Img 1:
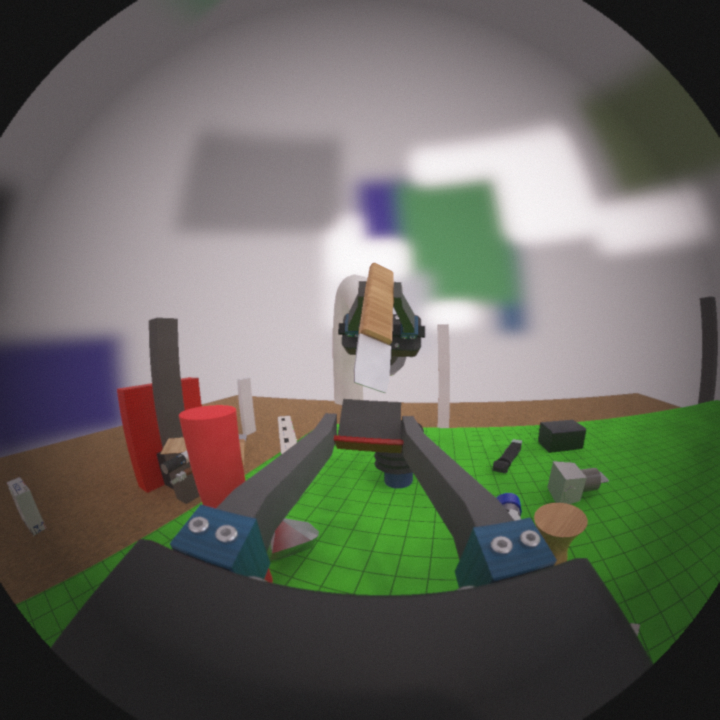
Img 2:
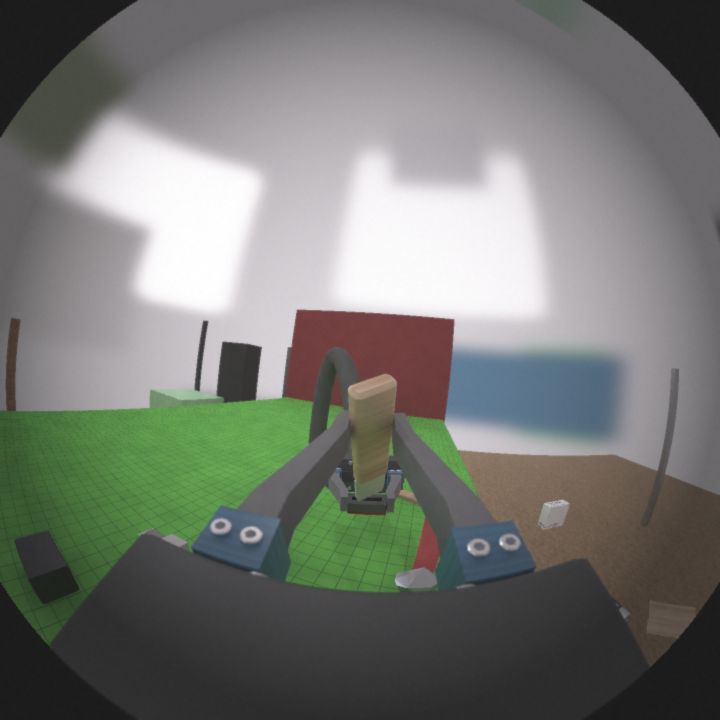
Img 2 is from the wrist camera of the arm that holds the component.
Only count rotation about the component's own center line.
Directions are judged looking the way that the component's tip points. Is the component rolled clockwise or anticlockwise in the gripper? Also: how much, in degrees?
31 degrees anticlockwise
